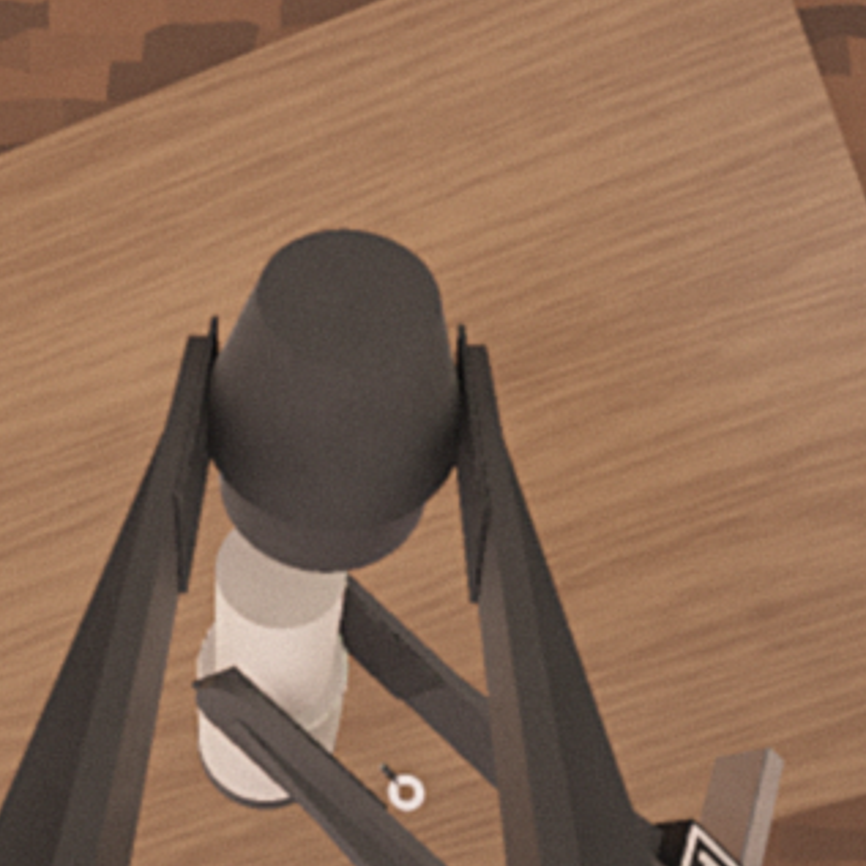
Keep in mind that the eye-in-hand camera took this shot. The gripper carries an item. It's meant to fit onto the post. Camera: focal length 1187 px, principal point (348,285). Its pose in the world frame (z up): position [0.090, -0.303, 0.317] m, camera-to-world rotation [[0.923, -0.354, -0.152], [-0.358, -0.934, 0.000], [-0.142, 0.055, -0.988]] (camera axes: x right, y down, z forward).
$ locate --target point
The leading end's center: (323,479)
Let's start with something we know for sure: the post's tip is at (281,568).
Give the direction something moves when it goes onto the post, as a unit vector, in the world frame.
[-0.43, -0.60, -0.68]

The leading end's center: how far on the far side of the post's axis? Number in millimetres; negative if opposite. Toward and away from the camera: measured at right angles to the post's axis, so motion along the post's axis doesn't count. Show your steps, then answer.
Leading end at (323,479), post at (281,568)
Gap along the axis ≈ 28.8 mm
Pushed straight on, it lands at (311,576)
Its miss has a component of 5.3 px towards the camera
Scale that way ≈ 5.52 px/mm
Offset = 5.3 / 5.52 = 1.0 mm
Final answer: -1.0

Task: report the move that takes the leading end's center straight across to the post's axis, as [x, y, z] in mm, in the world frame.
[-4.2, 2.9, 0.1]

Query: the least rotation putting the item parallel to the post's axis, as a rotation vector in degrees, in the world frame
[-1, 0, 1]

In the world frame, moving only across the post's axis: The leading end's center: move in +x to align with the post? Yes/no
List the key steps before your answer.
Move right ≈ -5.1 mm, along [0.88, -0.45, -0.15]
Move away from the camera ≈ 1.0 mm, along [0.22, 0.66, -0.72]
x: -5.1 × 0.88 + 1.0 × 0.22 = -4.3 mm
Final answer: No

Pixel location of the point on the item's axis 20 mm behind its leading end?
(335,398)

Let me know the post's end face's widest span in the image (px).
131

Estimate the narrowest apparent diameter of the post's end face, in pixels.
117

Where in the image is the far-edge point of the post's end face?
(287,511)

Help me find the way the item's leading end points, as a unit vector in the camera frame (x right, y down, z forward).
[-0.09, 0.66, 0.75]

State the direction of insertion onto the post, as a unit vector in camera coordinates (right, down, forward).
[-0.08, 0.67, 0.74]

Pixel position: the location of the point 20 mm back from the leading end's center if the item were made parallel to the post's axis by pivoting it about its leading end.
(334,396)

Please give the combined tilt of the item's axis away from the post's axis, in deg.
1
